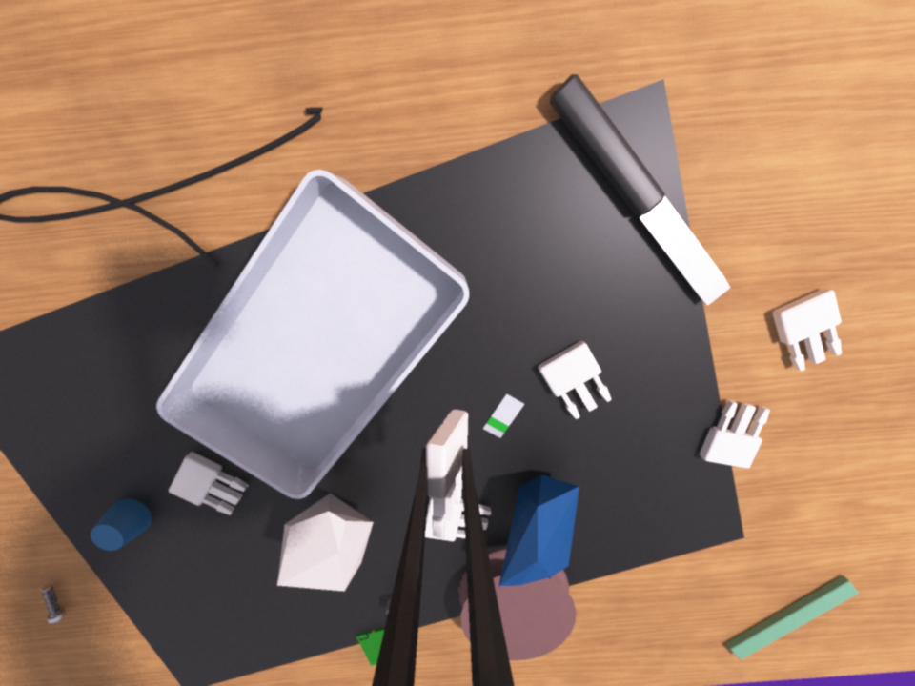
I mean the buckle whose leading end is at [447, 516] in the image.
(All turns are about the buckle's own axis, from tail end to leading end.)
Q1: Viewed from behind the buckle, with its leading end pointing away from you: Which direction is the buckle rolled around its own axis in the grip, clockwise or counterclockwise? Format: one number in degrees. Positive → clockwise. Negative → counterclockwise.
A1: 18
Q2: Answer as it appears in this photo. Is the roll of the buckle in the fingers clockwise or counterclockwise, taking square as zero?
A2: clockwise
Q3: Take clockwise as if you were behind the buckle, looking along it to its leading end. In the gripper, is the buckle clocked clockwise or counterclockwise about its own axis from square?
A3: clockwise
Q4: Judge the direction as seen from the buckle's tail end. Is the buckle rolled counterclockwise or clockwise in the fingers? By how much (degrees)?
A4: clockwise, 18°
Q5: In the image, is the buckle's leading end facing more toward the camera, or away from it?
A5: away
